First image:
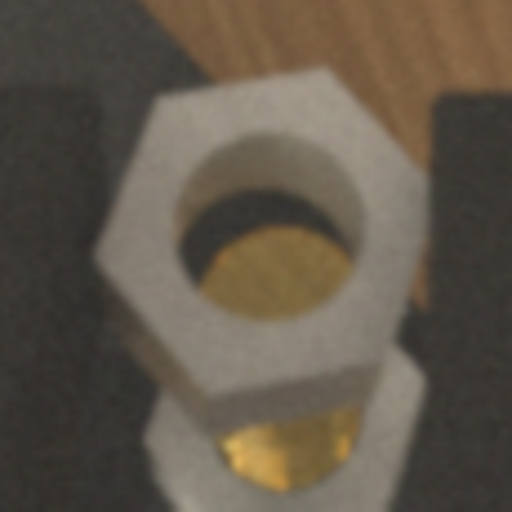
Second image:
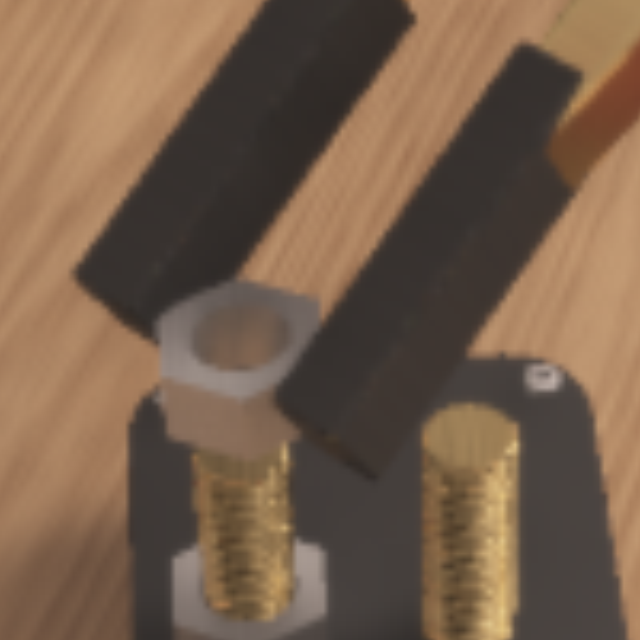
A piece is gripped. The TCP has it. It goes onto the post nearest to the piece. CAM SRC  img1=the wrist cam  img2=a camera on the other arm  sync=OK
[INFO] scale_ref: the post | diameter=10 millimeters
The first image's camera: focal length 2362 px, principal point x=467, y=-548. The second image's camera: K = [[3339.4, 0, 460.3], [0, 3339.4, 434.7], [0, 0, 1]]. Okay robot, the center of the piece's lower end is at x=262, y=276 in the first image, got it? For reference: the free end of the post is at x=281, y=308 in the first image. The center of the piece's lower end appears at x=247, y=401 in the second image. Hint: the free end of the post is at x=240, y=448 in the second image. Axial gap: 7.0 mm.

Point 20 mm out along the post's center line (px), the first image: x=275, y=185
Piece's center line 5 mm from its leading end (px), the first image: x=266, y=246
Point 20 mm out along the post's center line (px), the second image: x=232, y=304
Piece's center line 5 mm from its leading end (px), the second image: x=243, y=363
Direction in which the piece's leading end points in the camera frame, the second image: [0.05, 0.73, 0.68]
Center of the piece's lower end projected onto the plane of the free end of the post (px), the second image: x=250, y=450
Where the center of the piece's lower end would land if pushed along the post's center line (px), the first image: x=264, y=315
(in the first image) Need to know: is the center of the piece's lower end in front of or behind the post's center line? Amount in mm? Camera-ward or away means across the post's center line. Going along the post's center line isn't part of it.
In front, 0.3 mm
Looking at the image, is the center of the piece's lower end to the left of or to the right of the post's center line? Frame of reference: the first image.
Left
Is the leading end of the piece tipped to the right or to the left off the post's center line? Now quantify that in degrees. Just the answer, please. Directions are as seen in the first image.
Left, 4°
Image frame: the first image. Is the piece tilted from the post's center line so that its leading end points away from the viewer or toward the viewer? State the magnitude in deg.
Away, 1°
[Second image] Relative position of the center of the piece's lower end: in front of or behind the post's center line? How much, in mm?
In front, 0.3 mm
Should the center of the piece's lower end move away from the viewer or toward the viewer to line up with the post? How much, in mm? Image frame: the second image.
Away, 0.3 mm
